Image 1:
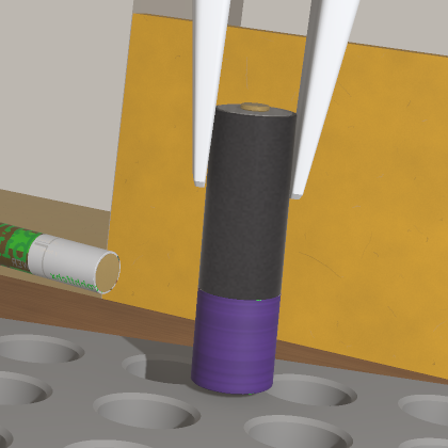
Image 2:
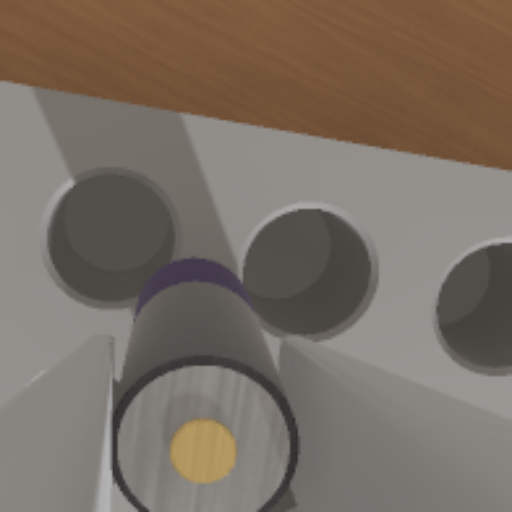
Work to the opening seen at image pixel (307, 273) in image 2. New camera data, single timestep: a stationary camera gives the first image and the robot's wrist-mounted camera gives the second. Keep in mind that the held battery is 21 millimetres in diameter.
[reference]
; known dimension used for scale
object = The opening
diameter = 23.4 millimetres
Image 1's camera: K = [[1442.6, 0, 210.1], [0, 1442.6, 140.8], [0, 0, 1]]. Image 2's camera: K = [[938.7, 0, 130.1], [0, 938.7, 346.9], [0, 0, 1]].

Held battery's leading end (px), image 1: (231, 381)
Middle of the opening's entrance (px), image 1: (307, 389)
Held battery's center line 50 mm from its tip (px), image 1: (248, 189)
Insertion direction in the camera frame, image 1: [-0.12, 0.98, 0.13]
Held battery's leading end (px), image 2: (193, 314)
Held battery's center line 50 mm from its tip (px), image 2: (199, 395)
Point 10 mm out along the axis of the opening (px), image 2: (317, 282)
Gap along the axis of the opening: 2.2 mm
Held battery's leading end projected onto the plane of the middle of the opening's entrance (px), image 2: (193, 312)
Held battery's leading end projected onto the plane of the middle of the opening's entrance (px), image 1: (230, 390)

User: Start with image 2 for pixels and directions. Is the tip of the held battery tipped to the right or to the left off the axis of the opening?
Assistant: Right

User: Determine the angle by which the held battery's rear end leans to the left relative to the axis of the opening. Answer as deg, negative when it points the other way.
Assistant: 2

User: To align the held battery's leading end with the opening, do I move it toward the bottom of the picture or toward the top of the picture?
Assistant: Up

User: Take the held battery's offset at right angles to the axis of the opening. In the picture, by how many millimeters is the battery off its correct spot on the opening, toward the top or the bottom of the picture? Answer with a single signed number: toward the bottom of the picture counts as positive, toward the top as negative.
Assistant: +7.2 mm

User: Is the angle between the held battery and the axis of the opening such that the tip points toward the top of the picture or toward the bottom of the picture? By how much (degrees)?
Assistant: Up, 1°

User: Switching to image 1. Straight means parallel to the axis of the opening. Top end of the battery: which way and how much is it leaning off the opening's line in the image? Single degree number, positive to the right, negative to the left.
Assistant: -2°

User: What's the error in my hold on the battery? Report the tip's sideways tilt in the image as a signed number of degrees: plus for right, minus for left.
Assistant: 2°

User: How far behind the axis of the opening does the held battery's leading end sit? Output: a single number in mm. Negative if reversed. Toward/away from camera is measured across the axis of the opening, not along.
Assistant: -9.6

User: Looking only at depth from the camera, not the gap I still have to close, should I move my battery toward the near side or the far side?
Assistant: Toward the far side.
